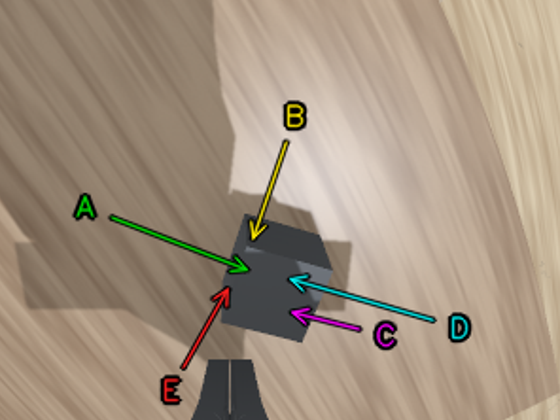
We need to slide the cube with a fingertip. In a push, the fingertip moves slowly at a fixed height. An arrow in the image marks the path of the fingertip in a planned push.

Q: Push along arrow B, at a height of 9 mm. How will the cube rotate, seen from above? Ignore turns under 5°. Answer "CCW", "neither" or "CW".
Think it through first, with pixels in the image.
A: The push goes from [286, 142] to [253, 238].
In the image, it goes mostly down.
The center of mass is at [273, 276]. Projected to the push's height, it's at [272, 272].
The push's line passes left of the center of mass.
Pushing down, left of the center of mass, turns it counterclockwise.
Answer: CCW
